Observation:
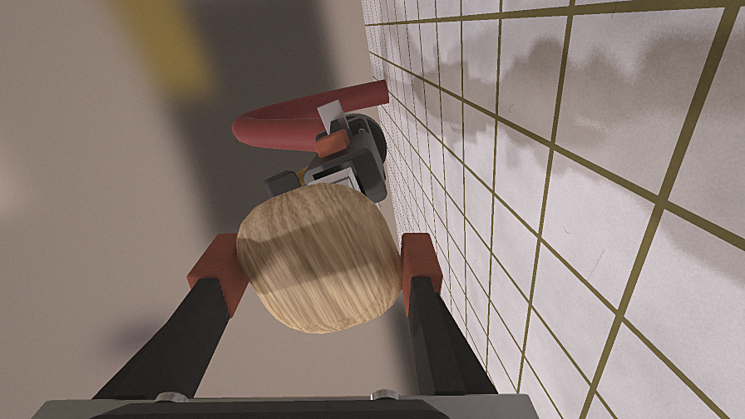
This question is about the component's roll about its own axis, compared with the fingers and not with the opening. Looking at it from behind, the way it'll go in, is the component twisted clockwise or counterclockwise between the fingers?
counterclockwise

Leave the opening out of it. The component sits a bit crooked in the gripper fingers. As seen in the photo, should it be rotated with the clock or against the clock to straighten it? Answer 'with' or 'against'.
with

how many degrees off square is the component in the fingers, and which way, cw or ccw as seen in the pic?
21° ccw
